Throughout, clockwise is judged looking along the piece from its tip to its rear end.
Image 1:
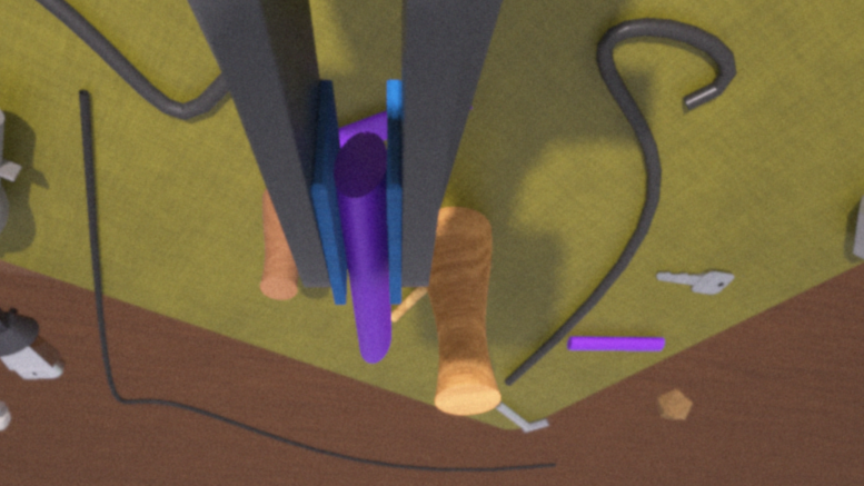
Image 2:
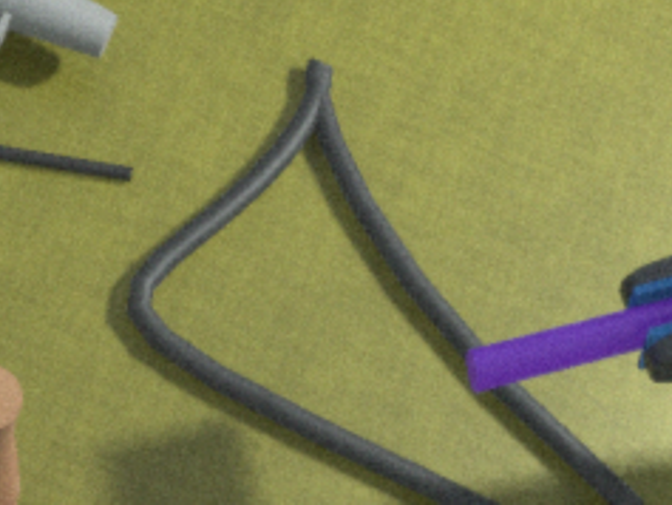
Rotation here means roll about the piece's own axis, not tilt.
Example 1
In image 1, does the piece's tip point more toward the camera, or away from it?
away

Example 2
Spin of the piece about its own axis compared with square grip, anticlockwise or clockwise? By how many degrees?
anticlockwise, 11°
